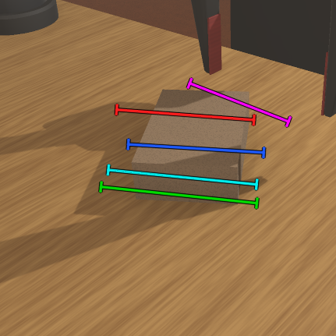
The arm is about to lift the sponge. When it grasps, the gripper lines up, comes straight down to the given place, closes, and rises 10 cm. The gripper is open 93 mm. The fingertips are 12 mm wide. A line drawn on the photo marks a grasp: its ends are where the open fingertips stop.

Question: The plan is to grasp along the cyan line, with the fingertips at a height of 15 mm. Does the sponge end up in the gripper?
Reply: Yes.
